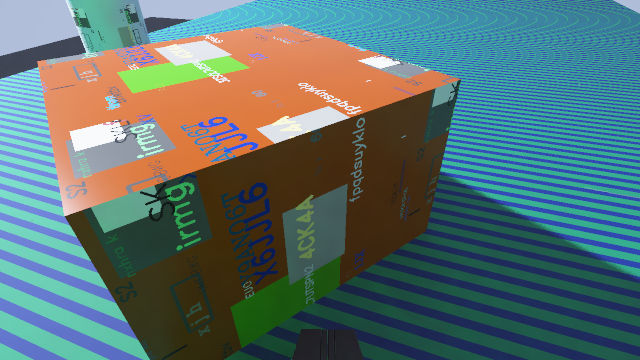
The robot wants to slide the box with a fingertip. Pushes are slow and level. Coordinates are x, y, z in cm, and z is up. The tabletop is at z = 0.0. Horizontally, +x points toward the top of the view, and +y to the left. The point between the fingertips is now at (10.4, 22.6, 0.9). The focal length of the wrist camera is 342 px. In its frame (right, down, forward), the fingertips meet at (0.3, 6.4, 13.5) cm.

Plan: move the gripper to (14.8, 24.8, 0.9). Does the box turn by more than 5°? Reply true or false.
false
